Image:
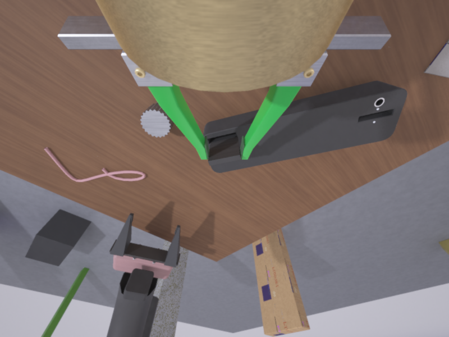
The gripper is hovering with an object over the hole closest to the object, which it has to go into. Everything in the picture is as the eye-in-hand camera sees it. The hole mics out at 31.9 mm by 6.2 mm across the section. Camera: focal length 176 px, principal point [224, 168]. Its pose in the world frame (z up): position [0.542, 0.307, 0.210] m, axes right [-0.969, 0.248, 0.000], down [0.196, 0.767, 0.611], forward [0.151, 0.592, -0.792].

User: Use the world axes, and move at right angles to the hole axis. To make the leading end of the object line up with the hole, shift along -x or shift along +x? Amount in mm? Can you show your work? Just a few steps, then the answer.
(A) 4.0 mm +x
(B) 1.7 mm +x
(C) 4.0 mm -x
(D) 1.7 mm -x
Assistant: Move right ≈ -2.5 mm, along [-0.97, 0.26, 0.00]
Move to the far side ≈ -2.6 mm, along [0.26, 0.97, 0.00]
x: -2.5 × -0.97 + -2.6 × 0.26 = 1.7 mm
Answer: B

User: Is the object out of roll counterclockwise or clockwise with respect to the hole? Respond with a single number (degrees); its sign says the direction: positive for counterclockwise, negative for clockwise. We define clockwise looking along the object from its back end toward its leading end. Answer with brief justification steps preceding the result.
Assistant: Across its leading end, its midline runs from [211, 144] to [238, 138]
Matched to the hole, that would run from [211, 144] to [238, 138]
So it's rolled about 0°
Answer: 0

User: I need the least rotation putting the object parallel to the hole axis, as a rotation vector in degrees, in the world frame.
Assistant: [1, 0, 0]

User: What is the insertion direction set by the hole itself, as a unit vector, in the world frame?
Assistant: [0.00, 0.00, -1.00]

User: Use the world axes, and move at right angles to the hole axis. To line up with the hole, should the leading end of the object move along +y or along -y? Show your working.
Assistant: Move right ≈ -2.5 mm, along [-0.97, 0.26, 0.00]
Move to the far side ≈ -2.6 mm, along [0.26, 0.97, 0.00]
y: -2.5 × 0.26 + -2.6 × 0.97 = -3.2 mm
Answer: -y

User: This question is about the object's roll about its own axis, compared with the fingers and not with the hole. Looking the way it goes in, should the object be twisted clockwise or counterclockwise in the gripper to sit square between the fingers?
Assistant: It should be twisted clockwise in the gripper.

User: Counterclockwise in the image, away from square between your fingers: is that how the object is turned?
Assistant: Yes

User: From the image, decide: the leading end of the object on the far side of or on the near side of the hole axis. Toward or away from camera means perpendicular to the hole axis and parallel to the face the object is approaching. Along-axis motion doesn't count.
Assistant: far side

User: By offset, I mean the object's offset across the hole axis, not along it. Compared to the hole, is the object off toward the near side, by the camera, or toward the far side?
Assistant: Toward the far side, 2.6 mm.

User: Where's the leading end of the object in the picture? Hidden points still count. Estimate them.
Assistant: [224, 141]

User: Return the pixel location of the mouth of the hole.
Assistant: [222, 138]

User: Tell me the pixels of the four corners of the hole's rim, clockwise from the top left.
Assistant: [207, 139], [235, 132], [236, 137], [209, 144]

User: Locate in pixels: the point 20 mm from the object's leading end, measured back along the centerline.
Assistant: [224, 151]

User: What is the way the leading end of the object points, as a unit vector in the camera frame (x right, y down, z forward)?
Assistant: [0.00, -0.62, 0.78]

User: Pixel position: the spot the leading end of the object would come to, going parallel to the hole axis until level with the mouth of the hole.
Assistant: [224, 140]
